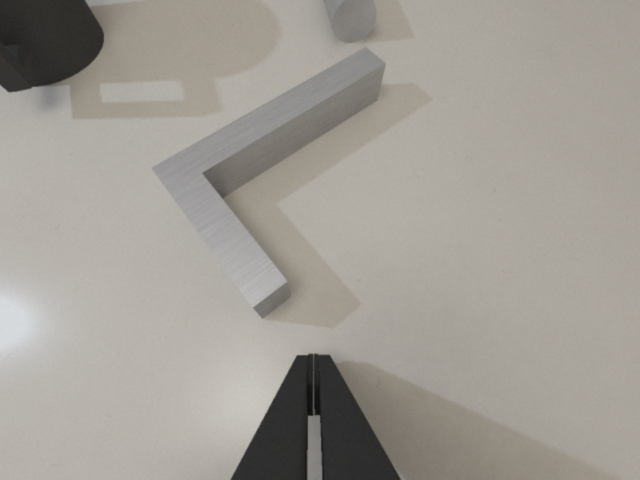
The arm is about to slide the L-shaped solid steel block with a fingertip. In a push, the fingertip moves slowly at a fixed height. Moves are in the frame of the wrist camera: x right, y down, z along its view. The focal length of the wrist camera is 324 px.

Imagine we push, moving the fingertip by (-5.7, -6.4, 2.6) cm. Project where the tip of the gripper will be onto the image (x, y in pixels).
(198, 215)

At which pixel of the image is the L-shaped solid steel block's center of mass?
(267, 163)

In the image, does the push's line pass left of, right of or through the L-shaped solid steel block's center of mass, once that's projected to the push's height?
Left of it

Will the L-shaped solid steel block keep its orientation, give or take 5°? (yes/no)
no
